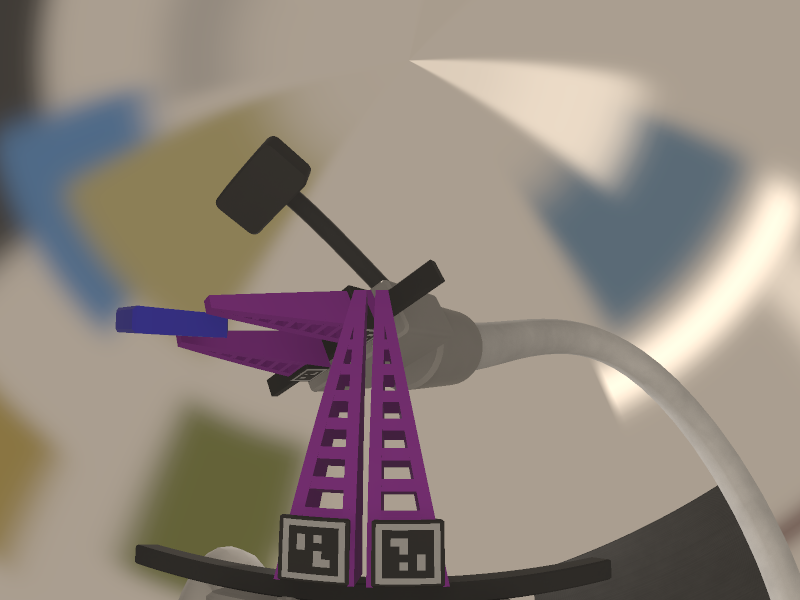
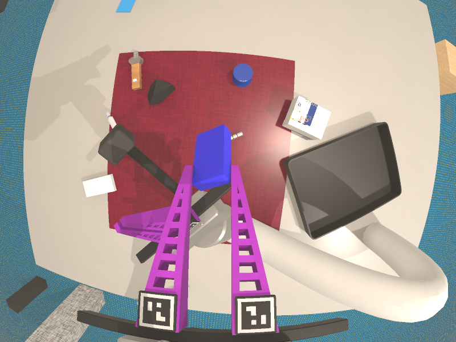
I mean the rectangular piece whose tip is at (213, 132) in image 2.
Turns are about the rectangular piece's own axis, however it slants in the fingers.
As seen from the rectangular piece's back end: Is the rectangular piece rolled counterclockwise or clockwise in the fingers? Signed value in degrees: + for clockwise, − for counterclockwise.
-29
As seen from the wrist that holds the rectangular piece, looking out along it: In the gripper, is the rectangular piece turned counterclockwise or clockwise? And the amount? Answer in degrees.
Counterclockwise, 29°
